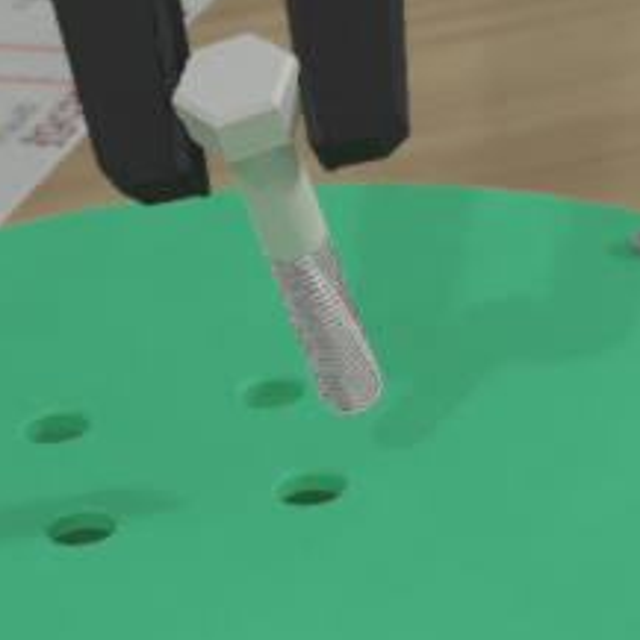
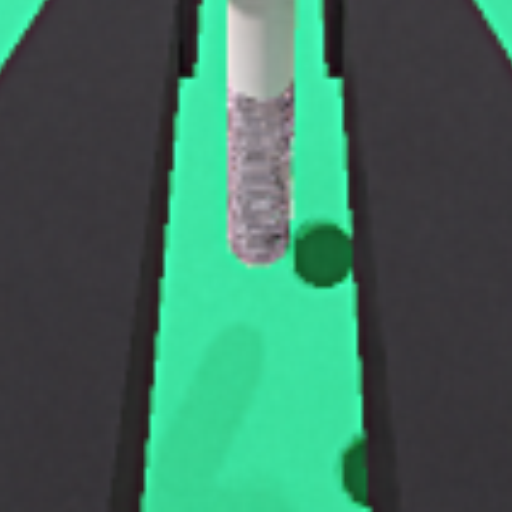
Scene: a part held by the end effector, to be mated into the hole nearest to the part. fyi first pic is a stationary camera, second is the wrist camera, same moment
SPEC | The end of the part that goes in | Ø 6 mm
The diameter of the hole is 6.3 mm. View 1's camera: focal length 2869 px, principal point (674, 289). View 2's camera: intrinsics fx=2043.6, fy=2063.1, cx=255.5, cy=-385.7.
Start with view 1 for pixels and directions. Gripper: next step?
Tilt the part's back end 10 deg to the right and 24 deg further from the camera, pivoting on its tip. Shift the part 5 mm to the left and 1 mm nearer to the camera. Then push it straight in.
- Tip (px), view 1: (352, 390)
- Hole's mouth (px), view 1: (309, 486)
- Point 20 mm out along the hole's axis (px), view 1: (293, 299)
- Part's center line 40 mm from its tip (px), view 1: (244, 107)
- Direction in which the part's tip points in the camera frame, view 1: [0.14, 0.62, 0.77]
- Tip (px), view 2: (259, 241)
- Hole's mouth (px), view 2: (322, 253)
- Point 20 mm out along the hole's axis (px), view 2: (292, 202)
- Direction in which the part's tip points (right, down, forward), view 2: [-0.01, 0.80, 0.59]
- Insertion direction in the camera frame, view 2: [0.16, 0.49, 0.86]
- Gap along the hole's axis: 10 mm
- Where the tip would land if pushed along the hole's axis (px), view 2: (275, 264)
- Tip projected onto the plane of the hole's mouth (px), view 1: (359, 478)
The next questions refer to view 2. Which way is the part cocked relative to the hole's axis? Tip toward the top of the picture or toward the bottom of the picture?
Down
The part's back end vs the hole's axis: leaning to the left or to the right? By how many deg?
Right, 9 deg
